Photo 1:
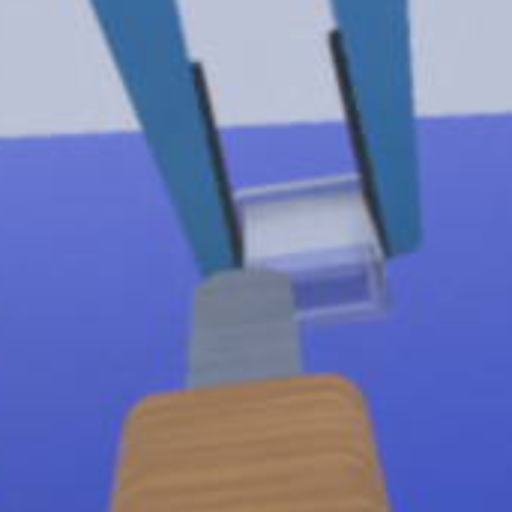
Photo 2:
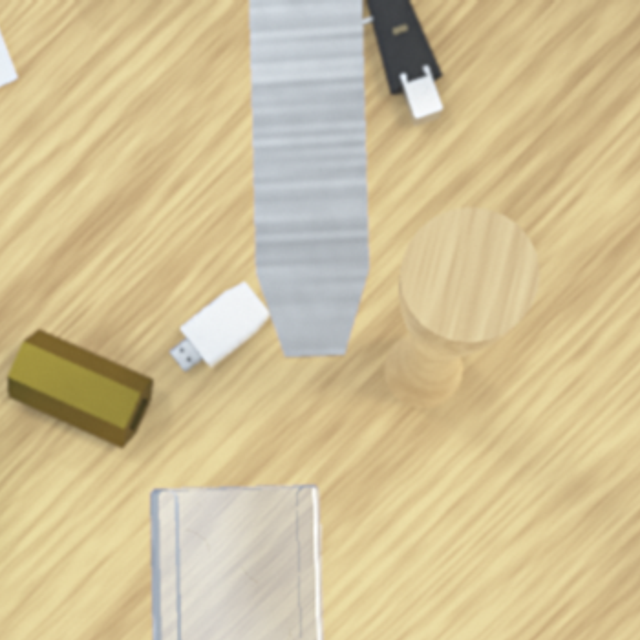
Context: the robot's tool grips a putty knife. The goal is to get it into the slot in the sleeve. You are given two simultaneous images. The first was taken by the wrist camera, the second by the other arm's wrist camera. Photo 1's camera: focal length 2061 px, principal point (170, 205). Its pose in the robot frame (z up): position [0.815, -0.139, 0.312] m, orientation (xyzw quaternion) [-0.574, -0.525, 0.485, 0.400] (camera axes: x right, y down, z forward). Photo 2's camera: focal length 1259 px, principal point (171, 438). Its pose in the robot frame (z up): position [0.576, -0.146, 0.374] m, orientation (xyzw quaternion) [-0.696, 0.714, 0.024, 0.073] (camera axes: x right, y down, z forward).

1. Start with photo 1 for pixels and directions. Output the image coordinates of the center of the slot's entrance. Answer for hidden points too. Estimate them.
(318, 296)
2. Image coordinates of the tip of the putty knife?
(242, 273)
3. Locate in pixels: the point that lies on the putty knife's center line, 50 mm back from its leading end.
(245, 407)
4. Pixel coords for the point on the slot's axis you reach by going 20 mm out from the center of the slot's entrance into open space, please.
(327, 345)
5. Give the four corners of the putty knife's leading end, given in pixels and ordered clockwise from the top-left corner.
(216, 272), (266, 266), (267, 274), (217, 280)
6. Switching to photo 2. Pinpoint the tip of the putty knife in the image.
(314, 356)
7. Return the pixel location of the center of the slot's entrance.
(236, 487)
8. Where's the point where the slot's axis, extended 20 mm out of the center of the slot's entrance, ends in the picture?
(231, 289)
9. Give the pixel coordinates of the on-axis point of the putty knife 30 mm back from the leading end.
(306, 43)
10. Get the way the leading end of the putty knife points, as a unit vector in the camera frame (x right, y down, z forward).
[0.02, 1.00, -0.06]
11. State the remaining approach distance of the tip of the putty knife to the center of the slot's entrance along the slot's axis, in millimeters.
12 mm
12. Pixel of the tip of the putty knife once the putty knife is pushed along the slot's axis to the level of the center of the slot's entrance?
(318, 482)
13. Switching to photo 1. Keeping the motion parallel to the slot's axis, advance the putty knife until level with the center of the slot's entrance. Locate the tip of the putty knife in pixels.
(240, 247)
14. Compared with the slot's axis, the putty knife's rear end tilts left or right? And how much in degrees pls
0 degrees
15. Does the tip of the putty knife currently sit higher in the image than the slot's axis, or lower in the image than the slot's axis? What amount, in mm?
Higher, 6 mm
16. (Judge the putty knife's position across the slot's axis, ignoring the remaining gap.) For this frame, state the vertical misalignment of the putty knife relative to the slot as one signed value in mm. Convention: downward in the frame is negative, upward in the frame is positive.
+6 mm
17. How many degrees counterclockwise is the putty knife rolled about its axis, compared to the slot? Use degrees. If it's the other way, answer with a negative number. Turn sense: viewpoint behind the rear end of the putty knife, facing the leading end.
-1
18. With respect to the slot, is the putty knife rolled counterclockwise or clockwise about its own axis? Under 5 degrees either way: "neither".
neither
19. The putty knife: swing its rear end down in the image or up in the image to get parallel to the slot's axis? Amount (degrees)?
Down, 1 degree
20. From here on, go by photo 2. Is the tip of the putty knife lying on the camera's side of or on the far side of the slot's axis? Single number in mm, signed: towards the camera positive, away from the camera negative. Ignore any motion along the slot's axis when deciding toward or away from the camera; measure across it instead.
8
